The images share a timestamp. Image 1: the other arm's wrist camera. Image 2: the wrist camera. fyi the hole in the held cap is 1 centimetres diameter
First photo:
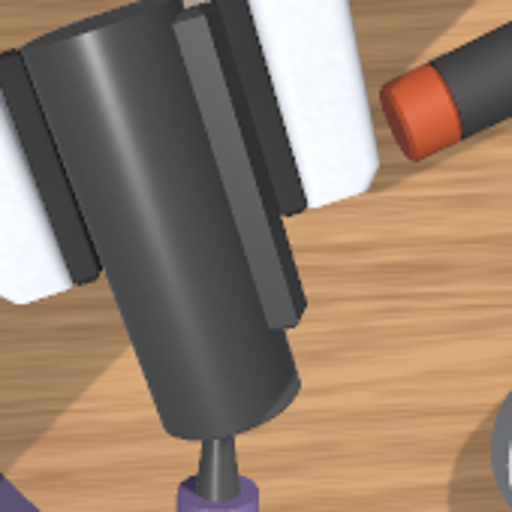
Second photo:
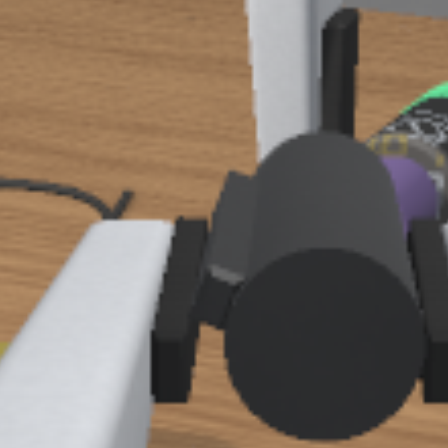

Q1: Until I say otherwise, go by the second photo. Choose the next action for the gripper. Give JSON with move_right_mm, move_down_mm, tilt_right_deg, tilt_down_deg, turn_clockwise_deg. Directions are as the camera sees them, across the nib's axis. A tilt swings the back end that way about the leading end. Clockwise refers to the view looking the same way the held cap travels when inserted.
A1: {"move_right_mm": 0.7, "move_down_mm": 4.9, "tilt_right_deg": -18, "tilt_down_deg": -1, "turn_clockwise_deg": 0}
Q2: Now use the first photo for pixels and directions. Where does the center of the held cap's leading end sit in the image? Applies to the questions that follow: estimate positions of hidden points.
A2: [232, 404]
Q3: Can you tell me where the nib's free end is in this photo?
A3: [218, 424]
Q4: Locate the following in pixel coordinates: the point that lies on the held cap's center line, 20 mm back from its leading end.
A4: [157, 186]
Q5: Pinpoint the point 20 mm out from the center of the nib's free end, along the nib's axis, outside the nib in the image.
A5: [220, 210]
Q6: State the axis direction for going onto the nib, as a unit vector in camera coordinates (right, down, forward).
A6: [-0.02, 0.91, 0.42]
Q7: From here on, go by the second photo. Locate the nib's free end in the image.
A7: [343, 247]
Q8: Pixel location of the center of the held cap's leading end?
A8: [321, 203]
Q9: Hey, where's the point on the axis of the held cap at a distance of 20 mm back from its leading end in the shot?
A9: [323, 279]
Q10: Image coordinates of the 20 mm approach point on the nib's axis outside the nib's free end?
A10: [265, 321]
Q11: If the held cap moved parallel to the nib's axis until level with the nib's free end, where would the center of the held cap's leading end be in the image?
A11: [336, 192]
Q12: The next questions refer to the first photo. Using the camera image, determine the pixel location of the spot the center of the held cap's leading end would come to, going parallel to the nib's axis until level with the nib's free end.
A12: [231, 447]
